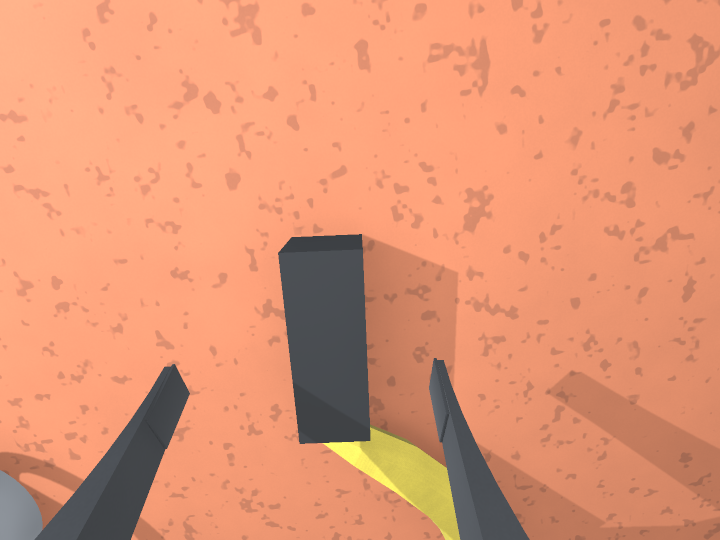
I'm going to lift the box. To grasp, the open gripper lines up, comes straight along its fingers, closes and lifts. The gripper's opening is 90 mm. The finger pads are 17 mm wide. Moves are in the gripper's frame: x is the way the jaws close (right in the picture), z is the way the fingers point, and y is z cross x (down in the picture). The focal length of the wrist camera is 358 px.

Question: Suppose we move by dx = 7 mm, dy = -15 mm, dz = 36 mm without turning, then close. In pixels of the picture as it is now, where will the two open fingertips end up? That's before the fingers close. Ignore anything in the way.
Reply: (222, 284) and (437, 279)

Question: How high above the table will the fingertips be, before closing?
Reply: 17 mm

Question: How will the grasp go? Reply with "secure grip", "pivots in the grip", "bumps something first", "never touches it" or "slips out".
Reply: secure grip

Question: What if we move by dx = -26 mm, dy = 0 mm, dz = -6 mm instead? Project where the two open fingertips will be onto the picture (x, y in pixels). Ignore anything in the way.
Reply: (103, 394) and (360, 388)

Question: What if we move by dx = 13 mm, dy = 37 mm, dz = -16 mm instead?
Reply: (230, 470) and (460, 464)

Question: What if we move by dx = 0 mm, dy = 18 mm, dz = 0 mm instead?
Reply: (197, 407) and (426, 401)
